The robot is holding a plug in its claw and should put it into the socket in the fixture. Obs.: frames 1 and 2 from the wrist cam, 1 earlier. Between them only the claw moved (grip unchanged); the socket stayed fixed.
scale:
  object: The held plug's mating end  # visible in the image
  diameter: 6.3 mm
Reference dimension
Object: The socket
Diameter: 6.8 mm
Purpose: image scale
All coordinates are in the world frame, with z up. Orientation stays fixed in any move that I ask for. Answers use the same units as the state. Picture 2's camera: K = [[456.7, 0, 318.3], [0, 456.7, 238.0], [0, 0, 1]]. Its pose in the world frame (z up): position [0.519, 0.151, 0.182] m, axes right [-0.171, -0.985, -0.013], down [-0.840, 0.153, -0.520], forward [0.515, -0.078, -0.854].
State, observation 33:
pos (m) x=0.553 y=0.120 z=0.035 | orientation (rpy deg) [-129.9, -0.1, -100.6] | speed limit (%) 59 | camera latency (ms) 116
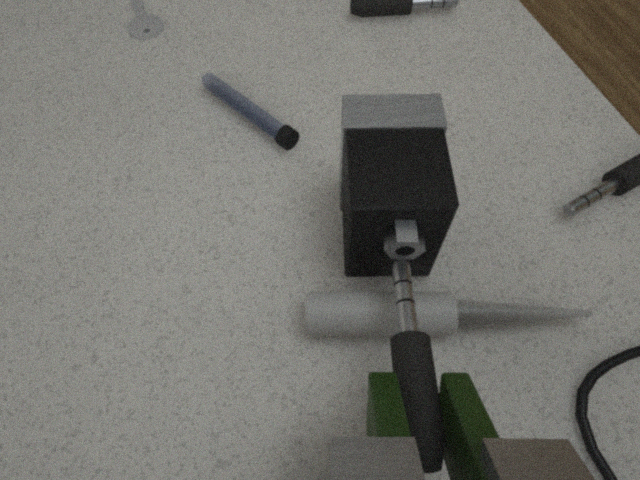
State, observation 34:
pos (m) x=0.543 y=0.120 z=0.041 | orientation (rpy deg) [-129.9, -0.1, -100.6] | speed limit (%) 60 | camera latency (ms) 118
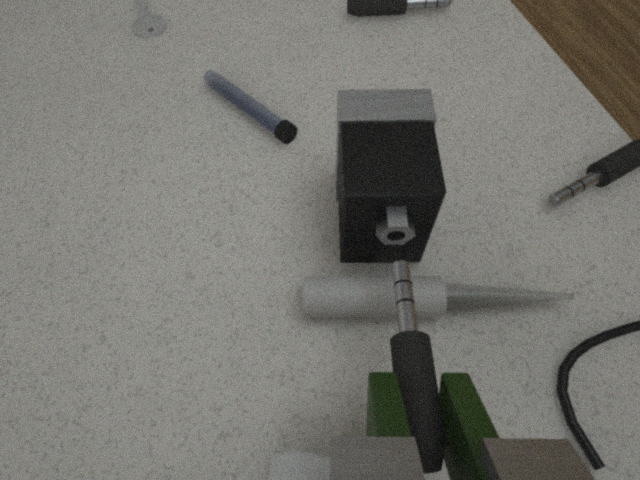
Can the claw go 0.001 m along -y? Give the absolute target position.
x=0.543 y=0.119 z=0.041
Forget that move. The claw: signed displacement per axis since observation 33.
x=-0.010 y=0.000 z=0.006
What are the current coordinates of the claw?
x=0.543 y=0.120 z=0.041
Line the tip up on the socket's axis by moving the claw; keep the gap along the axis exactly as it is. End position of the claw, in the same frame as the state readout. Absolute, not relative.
x=0.543 y=0.121 z=0.043
